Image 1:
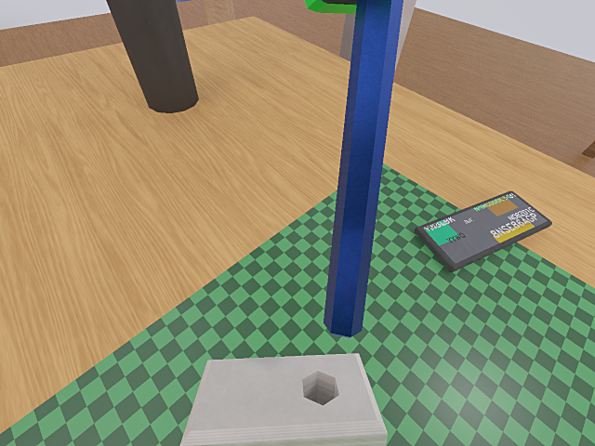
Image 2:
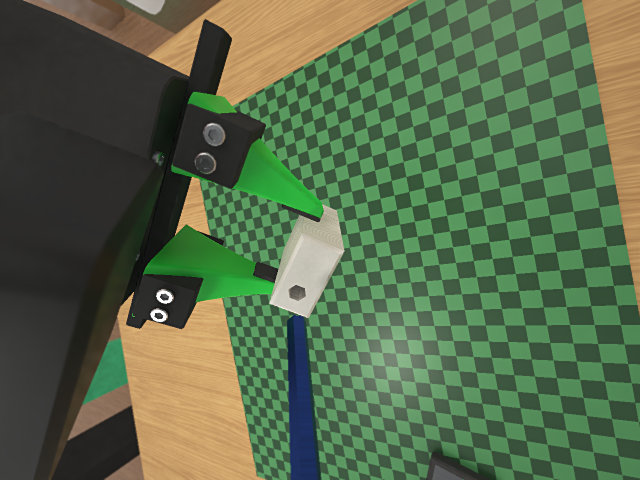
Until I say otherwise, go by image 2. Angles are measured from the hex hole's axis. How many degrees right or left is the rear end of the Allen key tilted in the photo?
7.5° right.
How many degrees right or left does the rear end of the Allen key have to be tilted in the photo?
7.5° left.
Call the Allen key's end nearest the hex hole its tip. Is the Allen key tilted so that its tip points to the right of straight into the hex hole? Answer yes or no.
no
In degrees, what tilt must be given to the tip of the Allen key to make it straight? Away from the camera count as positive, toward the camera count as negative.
+8.1°
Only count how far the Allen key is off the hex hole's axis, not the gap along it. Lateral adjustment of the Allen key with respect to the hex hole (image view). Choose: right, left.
Left
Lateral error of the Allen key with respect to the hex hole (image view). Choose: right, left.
Right
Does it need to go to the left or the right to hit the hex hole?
left
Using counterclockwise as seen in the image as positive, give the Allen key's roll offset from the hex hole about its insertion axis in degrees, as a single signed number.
11.8
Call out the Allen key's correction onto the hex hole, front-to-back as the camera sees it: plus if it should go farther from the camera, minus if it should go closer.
-3.9 mm
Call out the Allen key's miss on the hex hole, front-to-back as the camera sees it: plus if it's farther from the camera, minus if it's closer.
+3.9 mm
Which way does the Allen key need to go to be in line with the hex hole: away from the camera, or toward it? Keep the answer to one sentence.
It needs to go toward the camera.
